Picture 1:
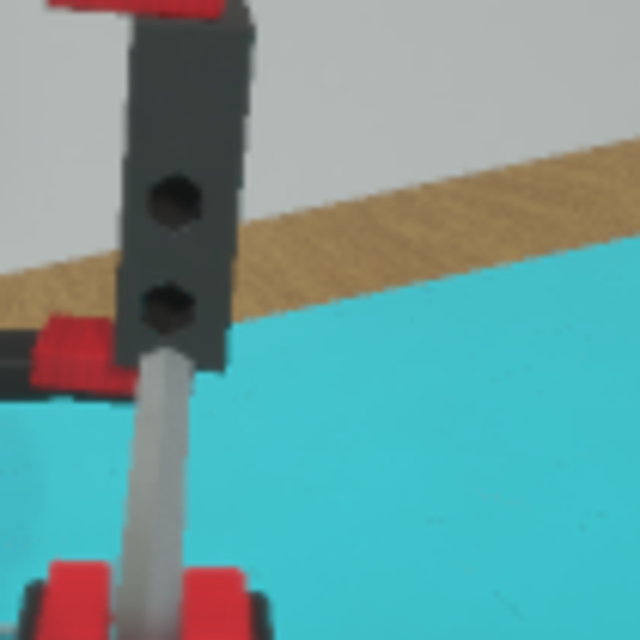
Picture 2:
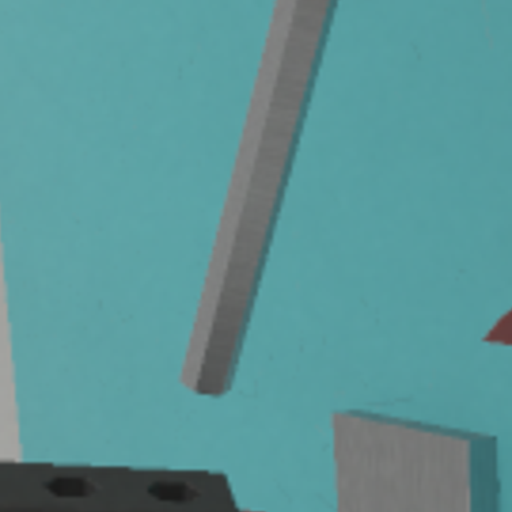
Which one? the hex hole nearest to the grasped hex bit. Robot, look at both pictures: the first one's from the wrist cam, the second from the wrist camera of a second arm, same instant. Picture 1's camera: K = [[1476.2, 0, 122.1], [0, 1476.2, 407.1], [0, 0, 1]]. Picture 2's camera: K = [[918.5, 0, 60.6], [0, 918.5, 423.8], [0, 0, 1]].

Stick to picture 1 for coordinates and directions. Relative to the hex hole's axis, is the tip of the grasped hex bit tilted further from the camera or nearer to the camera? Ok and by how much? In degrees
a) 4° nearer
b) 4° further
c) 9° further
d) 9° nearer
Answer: d
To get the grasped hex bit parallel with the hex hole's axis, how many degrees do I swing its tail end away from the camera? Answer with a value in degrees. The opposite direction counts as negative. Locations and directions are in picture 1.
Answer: -9
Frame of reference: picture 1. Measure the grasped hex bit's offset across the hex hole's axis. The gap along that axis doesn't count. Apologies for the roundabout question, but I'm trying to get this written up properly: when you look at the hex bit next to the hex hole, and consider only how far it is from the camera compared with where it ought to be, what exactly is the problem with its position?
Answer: It's too far from the camera
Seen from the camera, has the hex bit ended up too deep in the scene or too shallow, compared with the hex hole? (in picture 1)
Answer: Too deep
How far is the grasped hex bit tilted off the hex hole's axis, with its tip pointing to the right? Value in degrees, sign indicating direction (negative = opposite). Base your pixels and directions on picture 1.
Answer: +1
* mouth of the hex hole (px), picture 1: (167, 310)
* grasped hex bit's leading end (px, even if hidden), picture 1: (165, 370)
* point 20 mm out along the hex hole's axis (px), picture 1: (166, 359)
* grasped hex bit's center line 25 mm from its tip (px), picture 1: (158, 477)
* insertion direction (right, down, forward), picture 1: [0.04, -0.36, 0.93]
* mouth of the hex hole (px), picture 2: (173, 491)
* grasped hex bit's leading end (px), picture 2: (204, 388)
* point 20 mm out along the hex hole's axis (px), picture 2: (185, 358)
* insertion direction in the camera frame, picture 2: [-0.04, 0.94, 0.34]
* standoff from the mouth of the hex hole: 15.8 mm
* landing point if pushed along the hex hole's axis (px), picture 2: (194, 491)
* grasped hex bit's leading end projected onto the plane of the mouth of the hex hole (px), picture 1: (167, 331)
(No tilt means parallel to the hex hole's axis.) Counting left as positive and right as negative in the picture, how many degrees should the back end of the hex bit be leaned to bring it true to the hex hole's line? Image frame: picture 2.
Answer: 9°
